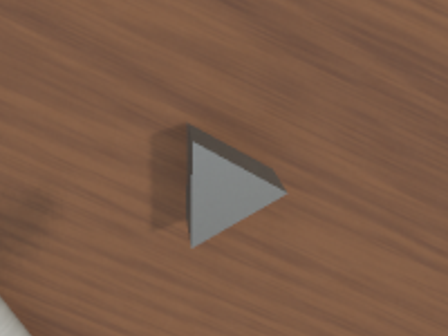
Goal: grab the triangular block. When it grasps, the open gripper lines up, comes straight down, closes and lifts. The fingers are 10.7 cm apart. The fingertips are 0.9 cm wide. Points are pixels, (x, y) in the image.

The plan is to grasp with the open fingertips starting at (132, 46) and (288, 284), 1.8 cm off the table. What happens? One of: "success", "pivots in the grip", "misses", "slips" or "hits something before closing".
success
